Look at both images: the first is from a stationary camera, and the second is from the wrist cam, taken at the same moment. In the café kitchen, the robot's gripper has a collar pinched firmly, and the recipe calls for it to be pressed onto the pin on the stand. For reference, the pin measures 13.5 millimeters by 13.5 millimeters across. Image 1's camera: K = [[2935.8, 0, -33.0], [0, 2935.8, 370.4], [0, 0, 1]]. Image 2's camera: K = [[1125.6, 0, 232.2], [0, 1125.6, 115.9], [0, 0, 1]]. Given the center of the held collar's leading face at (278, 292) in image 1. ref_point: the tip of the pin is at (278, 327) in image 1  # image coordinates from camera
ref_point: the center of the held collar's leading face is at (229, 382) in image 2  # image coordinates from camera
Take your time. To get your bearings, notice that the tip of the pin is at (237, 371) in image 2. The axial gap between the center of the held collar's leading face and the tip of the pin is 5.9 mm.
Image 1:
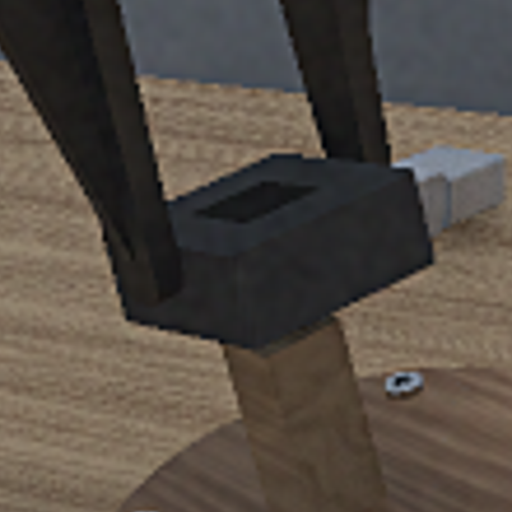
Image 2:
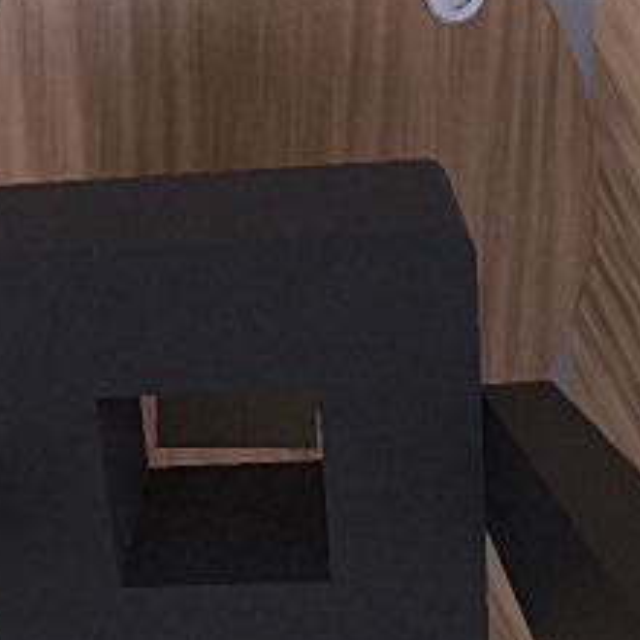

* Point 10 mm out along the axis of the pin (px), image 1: (262, 268)
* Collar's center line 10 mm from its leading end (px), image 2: (220, 453)
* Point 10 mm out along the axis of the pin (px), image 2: (239, 424)
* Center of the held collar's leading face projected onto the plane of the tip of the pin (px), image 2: (229, 353)
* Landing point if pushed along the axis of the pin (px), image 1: (288, 327)
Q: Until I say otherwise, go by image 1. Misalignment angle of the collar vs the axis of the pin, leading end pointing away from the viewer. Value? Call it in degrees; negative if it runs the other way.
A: -7.2
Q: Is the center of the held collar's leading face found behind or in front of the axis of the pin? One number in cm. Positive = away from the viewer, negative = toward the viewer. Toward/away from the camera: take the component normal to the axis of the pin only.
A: -0.11
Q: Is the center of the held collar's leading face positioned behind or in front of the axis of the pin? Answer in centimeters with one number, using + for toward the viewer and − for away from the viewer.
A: 0.11
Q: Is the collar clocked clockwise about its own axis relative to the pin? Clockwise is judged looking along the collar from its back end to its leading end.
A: No
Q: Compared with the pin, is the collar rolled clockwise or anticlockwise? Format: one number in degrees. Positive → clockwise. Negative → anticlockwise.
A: -5.6
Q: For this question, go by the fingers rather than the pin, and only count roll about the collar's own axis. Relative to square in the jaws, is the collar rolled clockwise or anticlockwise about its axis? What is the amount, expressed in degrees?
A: Anticlockwise, 0.2 degrees
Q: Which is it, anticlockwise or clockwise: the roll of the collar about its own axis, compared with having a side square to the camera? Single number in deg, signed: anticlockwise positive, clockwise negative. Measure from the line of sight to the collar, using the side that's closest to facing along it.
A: 32.7
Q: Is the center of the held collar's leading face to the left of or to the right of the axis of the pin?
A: Right
